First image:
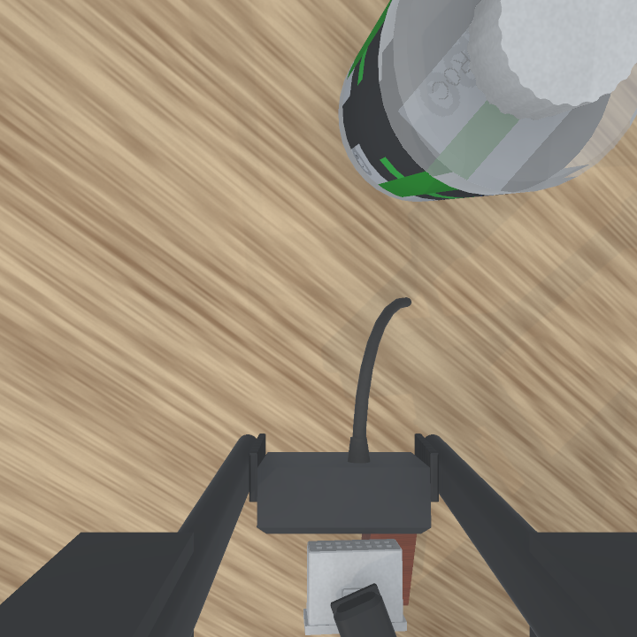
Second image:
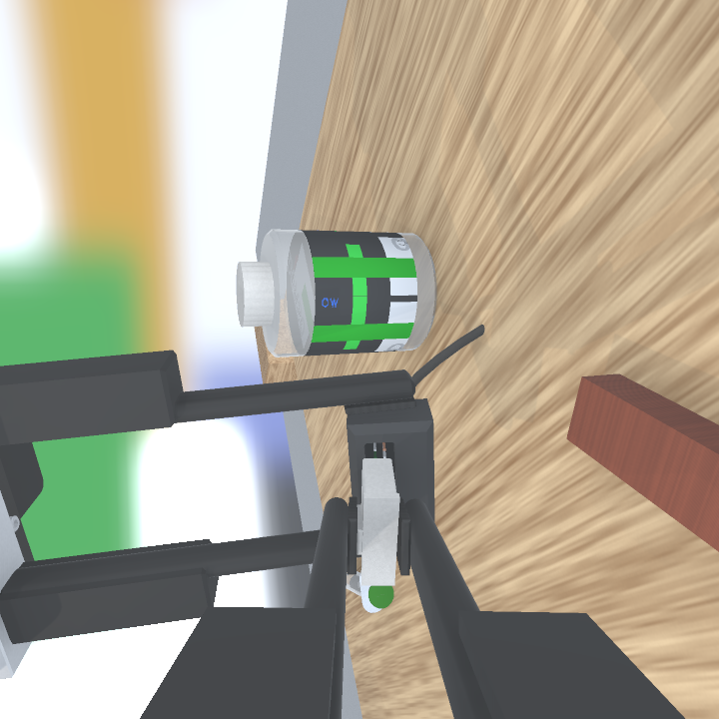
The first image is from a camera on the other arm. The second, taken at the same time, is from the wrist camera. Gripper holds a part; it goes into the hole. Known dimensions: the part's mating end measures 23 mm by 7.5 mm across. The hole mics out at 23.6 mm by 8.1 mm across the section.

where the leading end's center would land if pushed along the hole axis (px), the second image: (375, 487)

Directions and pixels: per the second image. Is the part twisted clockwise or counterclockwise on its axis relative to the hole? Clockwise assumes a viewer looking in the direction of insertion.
clockwise

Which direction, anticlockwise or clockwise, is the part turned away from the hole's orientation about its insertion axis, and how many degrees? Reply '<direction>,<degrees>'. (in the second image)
clockwise,5
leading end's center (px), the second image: (375, 495)

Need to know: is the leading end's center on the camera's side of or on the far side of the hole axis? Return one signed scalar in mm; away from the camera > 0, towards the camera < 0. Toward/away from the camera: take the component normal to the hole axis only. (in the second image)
2

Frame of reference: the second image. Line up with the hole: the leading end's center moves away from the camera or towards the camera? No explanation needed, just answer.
towards
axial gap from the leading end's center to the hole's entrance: 4 mm
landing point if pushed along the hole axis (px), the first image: (353, 527)

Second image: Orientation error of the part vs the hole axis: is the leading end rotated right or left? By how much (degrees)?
left, 1°
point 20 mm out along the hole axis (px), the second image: (384, 529)

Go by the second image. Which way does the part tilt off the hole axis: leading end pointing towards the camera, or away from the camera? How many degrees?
0°
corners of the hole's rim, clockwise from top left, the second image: (363, 443), (394, 441), (398, 517), (368, 518)

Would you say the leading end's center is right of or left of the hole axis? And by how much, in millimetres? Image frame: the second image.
left, 2 mm

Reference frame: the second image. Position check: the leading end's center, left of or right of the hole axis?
left
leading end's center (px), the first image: (353, 545)
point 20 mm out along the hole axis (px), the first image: (360, 609)
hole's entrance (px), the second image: (381, 481)
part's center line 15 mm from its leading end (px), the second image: (378, 533)
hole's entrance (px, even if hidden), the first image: (359, 525)
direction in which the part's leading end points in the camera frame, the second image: [-0.02, -0.35, 0.94]
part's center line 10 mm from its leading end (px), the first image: (353, 587)
